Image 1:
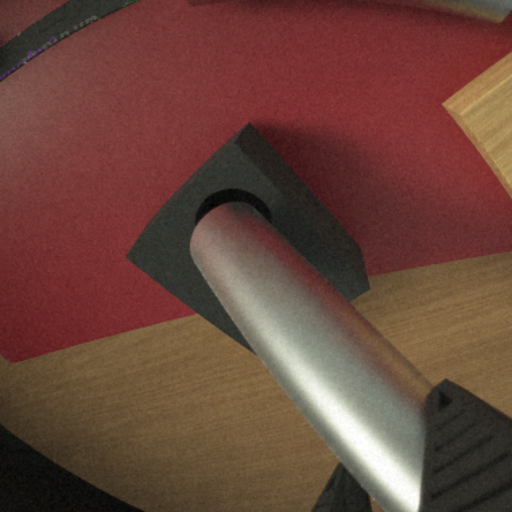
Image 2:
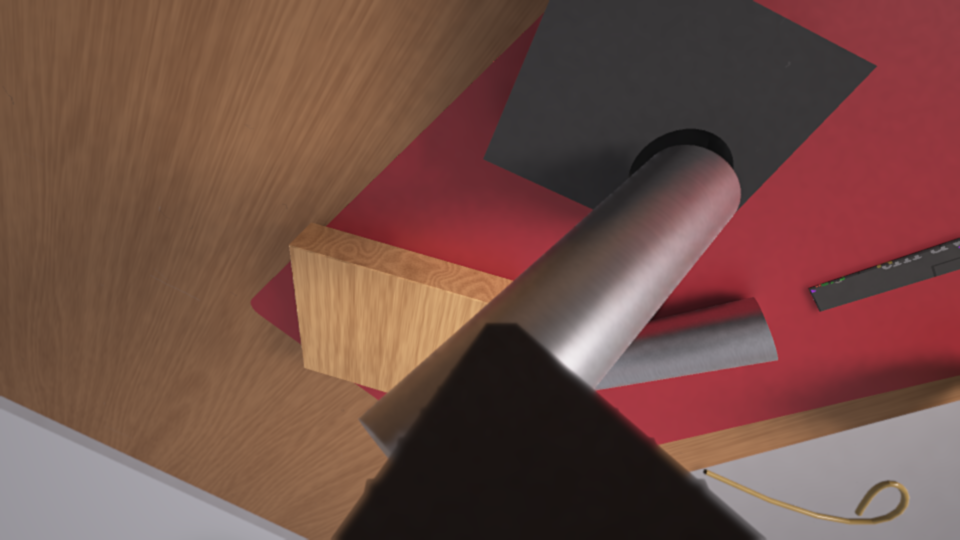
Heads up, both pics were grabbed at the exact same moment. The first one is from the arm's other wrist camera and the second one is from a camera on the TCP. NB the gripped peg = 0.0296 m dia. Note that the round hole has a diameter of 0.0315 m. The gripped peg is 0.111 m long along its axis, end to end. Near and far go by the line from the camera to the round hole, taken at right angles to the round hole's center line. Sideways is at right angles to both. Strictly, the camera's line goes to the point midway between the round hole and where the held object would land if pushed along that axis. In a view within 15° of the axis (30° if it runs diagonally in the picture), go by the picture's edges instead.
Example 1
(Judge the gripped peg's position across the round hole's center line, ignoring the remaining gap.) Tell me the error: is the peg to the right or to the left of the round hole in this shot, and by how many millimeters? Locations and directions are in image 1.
To the left, 1 millimeter
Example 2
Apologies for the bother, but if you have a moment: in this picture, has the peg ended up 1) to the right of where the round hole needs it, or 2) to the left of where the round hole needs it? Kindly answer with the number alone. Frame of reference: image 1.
2
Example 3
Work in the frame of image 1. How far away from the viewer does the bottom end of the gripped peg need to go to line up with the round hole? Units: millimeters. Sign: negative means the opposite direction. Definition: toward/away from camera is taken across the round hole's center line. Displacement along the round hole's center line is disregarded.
0
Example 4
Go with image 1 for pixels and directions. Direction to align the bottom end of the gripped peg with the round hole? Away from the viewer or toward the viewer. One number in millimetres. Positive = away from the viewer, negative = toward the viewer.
0
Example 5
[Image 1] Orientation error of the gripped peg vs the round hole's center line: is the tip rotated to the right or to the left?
left
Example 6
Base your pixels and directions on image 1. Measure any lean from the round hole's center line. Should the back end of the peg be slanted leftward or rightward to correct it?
It should be slanted leftward.
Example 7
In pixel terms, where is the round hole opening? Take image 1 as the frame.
[233, 226]
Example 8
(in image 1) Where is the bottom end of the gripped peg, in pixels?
[227, 238]
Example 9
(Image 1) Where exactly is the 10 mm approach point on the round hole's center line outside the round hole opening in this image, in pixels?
[229, 239]
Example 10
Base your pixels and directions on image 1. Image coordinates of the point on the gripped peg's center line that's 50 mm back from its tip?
[302, 329]
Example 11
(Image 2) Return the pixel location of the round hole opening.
[678, 176]
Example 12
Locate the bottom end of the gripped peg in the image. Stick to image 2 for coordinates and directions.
[687, 190]
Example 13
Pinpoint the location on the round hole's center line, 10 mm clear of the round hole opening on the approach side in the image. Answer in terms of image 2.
[684, 190]
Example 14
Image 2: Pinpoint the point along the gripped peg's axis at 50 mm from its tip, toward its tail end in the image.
[596, 285]
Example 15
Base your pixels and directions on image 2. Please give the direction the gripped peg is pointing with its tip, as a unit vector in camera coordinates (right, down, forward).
[0.69, -0.57, 0.45]
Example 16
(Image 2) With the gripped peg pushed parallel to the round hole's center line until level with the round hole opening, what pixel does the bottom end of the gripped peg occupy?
[680, 176]
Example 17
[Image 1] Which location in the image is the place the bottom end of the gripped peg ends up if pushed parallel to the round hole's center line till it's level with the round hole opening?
[232, 225]
